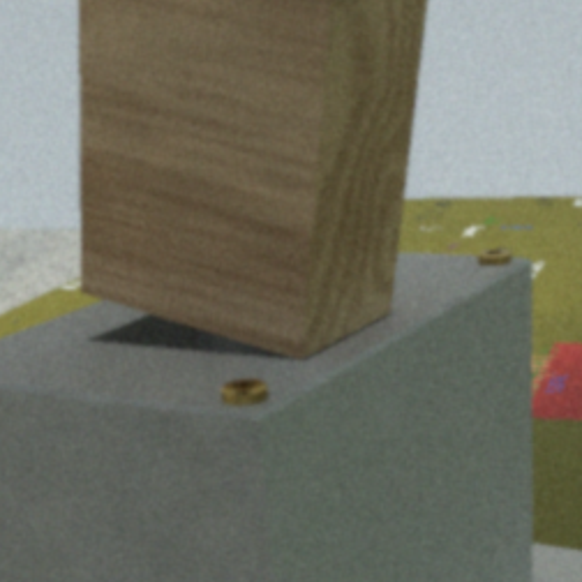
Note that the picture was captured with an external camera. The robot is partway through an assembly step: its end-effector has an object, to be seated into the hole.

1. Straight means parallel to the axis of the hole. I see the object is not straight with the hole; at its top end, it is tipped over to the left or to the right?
It is tipped to the right.
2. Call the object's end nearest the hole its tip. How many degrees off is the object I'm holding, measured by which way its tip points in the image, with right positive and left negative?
-9°
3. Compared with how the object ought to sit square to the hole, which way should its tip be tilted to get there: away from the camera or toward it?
Toward it
